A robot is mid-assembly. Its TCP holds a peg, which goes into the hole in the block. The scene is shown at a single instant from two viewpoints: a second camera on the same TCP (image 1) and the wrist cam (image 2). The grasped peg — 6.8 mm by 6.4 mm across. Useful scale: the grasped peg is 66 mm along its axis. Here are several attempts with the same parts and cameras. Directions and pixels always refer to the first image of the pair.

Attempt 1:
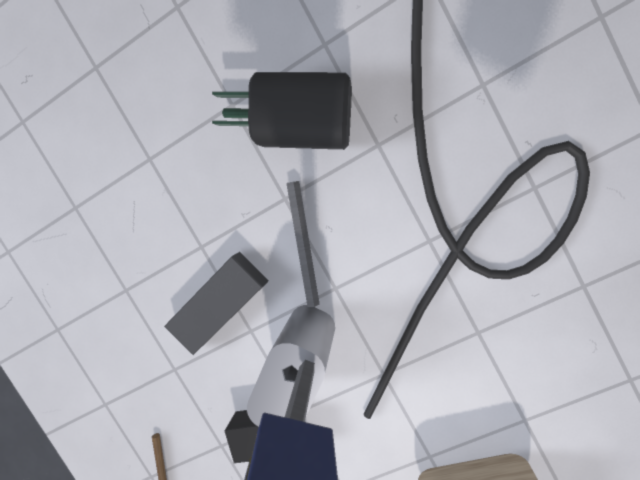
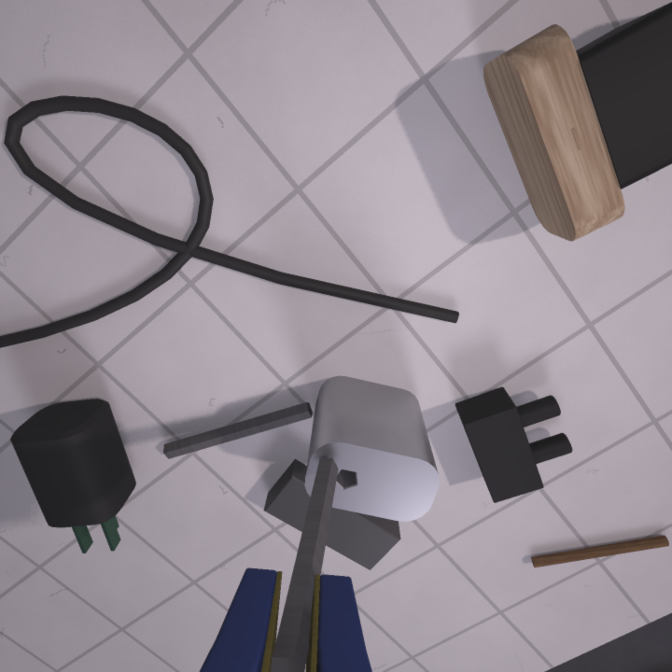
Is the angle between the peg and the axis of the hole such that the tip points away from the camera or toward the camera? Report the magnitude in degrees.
5 degrees away
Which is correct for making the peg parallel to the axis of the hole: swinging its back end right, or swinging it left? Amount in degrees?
2 degrees left
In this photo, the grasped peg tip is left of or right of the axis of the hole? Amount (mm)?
5.6 mm right
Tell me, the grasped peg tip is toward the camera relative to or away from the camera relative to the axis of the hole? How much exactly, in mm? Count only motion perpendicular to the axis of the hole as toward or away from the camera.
7.0 mm toward
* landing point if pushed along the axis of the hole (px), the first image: [308, 364]
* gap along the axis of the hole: 2.2 mm

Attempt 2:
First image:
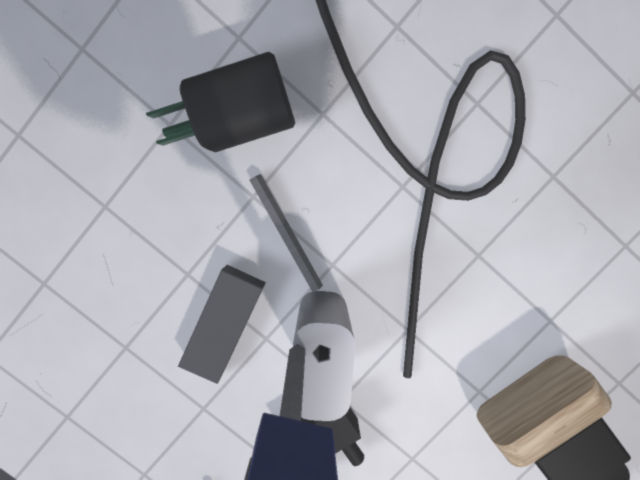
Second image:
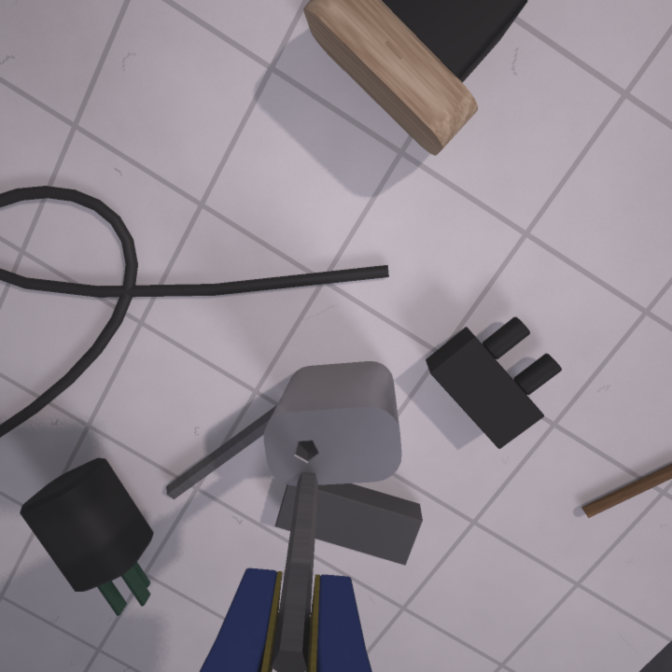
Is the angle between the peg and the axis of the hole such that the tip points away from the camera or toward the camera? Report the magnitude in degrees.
5 degrees toward
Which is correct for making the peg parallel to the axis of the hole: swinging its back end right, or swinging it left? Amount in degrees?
1 degree left
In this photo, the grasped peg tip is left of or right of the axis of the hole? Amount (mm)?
10.2 mm left
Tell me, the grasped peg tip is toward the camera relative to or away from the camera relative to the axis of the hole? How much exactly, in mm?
0.5 mm toward
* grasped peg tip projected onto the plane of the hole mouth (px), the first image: [297, 351]
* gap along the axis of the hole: 0.4 mm

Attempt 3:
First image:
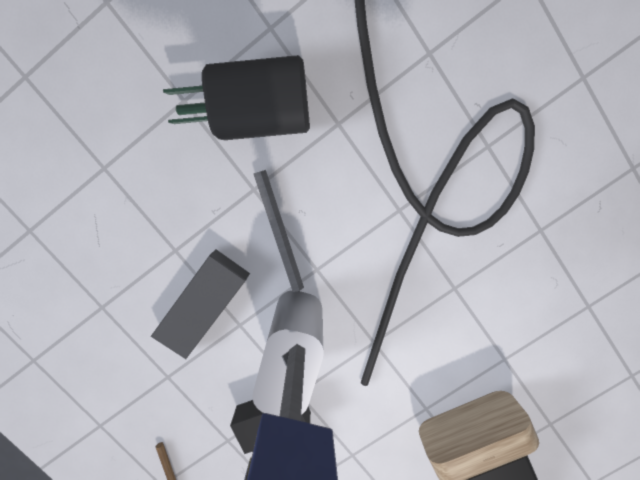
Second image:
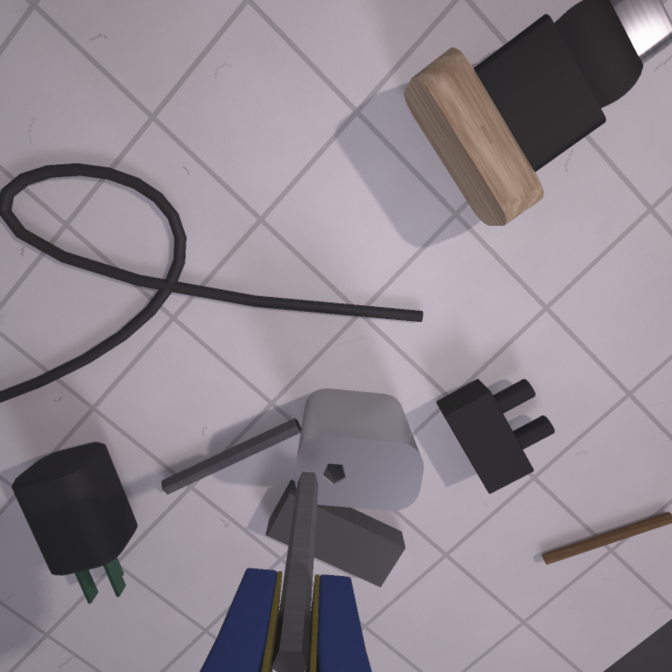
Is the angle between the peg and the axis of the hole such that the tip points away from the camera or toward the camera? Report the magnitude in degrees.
0 degrees
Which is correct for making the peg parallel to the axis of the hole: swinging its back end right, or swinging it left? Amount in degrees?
0 degrees
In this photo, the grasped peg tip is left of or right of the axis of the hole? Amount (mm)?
2.4 mm right
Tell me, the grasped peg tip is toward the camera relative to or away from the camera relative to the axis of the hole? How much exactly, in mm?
8.3 mm toward
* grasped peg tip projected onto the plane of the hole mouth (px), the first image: [298, 341]
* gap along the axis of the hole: 8.1 mm

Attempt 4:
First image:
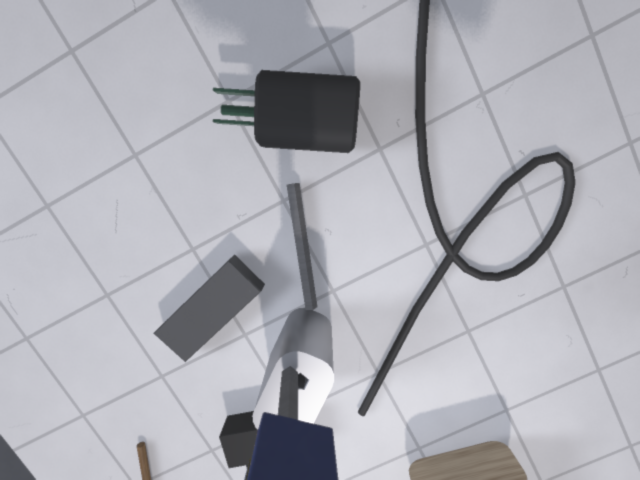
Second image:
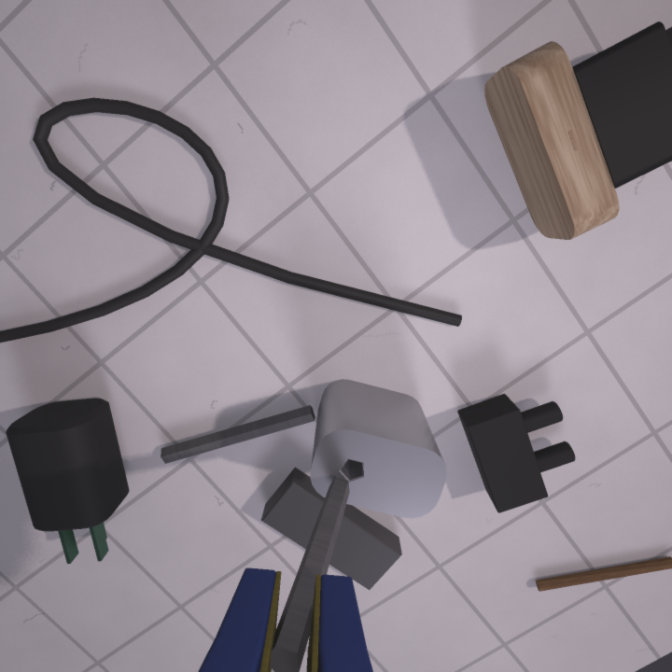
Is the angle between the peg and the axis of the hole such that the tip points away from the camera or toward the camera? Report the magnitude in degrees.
9 degrees away
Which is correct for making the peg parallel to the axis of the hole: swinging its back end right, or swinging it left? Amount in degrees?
3 degrees left
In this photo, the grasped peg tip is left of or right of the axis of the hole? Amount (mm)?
4.5 mm left
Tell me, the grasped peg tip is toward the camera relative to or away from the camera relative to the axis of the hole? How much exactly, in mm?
4.1 mm toward
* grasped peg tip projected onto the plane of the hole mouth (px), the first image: [290, 371]
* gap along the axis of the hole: 1.9 mm
